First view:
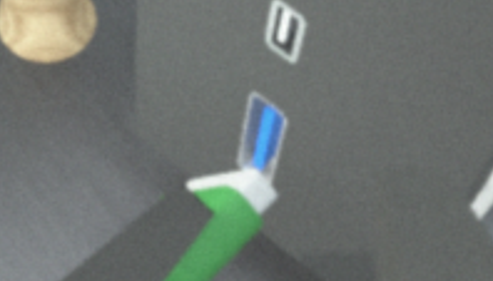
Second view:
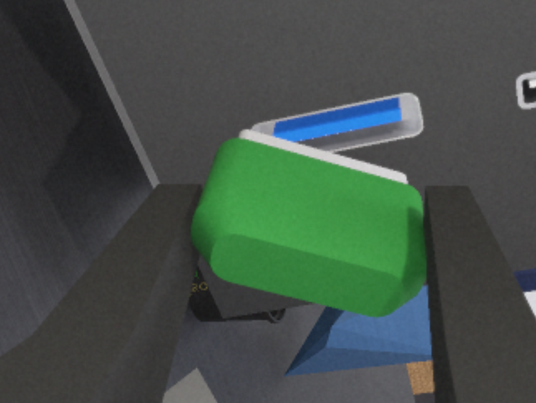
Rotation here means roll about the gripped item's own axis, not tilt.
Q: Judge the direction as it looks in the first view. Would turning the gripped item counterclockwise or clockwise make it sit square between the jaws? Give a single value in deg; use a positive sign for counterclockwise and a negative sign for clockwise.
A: 17.6

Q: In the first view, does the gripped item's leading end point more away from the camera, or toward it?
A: Away

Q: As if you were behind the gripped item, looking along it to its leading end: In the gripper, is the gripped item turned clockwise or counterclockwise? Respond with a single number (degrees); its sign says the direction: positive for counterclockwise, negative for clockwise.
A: -17.6
